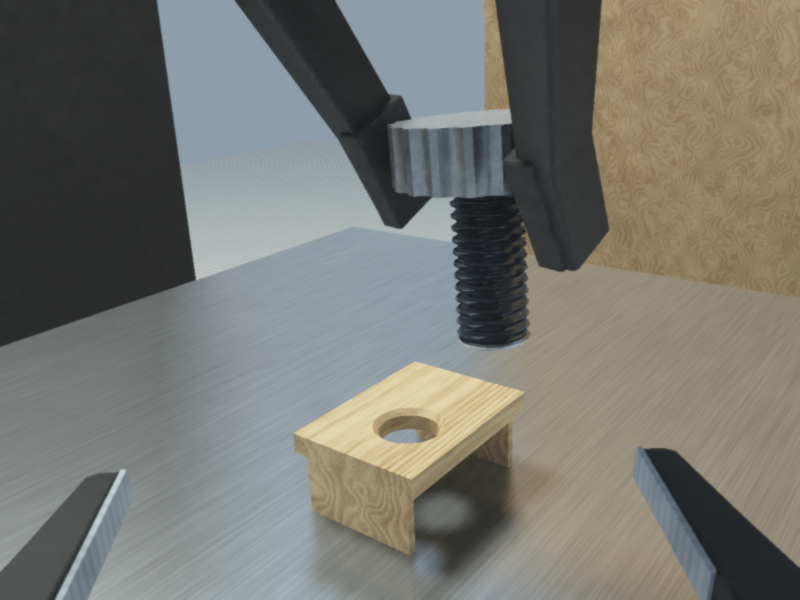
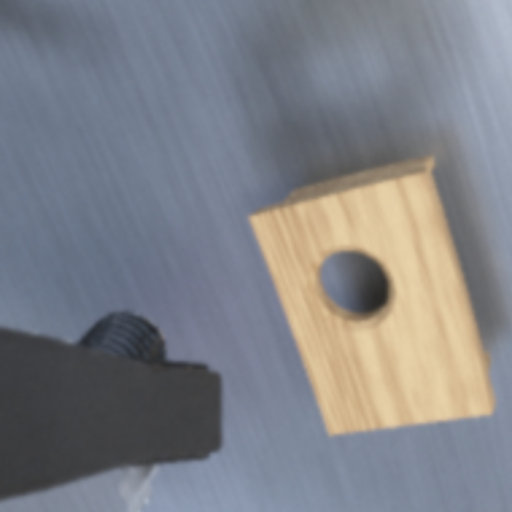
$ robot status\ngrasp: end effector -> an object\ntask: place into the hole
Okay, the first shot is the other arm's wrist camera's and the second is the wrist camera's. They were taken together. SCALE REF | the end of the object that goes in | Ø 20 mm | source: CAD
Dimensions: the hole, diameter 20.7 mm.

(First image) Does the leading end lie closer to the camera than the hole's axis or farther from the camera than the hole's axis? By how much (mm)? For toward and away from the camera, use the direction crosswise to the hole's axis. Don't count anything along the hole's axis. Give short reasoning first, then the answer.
The first image: leading end at (493, 338), hole at (408, 424)
The second image: leading end at (131, 345), hole at (350, 289)
Let g be the gap along the axis, d the offset away from the first image's camera, and s the offset to the right in the first image
s ≈ 26.1 mm
In the first image it looks 22.3 mm out along the axis: 0.87 g + 0.49 d - 0.03 s = 22.3
In the second image it looks -37.0 mm across the axis (right is positive): 0.99 d - 0.12 s = -37.0
Solving: g = 45.8 mm, d = -34.2 mm
Answer: closer, 34.2 mm

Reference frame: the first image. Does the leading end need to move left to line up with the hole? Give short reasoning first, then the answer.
Leading end at (493, 338), hole at (408, 424)
Gap along the axis ≈ 45.4 mm
Pushed straight in, it lands at (493, 481)
Its miss has a component of 83.0 px right
Scale that way ≈ 3.18 px/mm
Offset = 83.0 / 3.18 = 26.1 mm
Answer: yes

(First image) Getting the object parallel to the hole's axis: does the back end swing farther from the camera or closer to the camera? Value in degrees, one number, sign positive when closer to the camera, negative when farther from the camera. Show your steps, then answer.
Leading end at (493, 338)
50 mm back along its center line: (484, 153)
If it were straight, that would be at (494, 154)
The difference has a component of 1.5 px farther from the camera
At about 0.7 px/mm, that's 1.5 / 0.7 = 2.1 mm
Its back end leans asin(2.1 / 50) = 2° that way, so its leading end points closer to the camera
Answer: 2
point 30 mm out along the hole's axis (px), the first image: (405, 343)
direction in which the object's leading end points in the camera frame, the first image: [0.08, 0.95, 0.31]
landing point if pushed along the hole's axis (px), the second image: (201, 276)

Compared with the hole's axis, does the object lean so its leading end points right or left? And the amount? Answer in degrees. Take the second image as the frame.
left, 3°

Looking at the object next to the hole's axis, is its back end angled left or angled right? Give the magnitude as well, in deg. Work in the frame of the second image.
right, 3°
